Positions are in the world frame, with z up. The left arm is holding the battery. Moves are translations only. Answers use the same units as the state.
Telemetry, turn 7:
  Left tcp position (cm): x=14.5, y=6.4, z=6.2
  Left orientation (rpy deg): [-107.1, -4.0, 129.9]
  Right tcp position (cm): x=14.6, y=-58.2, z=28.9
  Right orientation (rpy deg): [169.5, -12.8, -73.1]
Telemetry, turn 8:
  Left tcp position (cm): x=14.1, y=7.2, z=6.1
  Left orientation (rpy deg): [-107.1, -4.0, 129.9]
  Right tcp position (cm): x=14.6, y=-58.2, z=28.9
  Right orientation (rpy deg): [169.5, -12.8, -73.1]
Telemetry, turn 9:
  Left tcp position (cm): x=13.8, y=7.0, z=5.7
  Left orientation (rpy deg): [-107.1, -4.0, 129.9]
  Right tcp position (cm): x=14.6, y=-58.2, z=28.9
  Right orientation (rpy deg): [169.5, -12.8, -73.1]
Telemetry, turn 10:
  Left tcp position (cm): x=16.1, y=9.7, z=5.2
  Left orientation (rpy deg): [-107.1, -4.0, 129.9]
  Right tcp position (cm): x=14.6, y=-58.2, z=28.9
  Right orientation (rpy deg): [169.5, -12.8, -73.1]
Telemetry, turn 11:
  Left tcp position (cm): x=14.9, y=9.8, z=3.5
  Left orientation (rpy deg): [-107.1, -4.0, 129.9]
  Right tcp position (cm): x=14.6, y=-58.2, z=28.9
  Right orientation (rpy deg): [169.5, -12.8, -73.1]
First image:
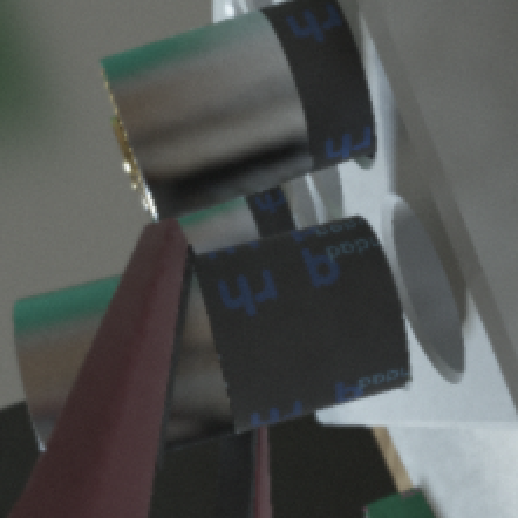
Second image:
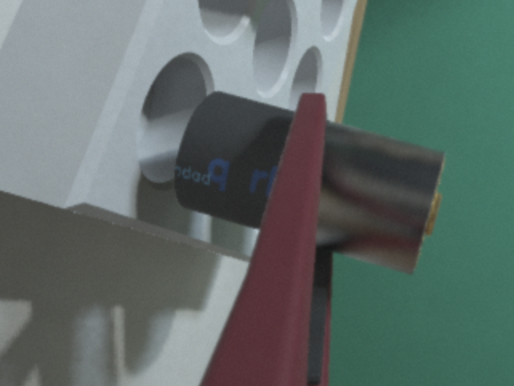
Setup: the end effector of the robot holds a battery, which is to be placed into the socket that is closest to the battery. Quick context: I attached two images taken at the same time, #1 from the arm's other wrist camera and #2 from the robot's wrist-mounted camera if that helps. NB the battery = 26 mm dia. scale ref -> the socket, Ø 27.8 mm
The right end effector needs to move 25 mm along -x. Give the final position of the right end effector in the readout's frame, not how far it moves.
x=12.1, y=-58.2, z=28.9
